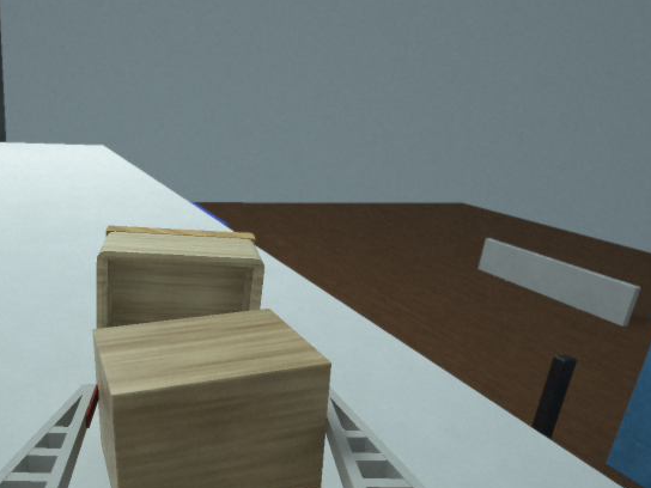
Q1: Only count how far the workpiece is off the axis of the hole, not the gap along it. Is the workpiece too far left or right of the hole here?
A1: right
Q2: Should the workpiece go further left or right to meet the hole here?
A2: left
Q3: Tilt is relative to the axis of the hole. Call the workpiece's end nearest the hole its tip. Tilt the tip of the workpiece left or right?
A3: Right
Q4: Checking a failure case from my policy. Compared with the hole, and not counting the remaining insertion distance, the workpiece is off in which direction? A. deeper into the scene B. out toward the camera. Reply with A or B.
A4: A
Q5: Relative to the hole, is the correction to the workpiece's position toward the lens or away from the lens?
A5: Toward the lens
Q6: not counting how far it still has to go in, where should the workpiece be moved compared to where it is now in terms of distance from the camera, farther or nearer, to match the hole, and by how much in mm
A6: nearer, 1 mm
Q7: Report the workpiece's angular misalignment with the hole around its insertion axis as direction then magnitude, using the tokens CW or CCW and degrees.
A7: CCW 4
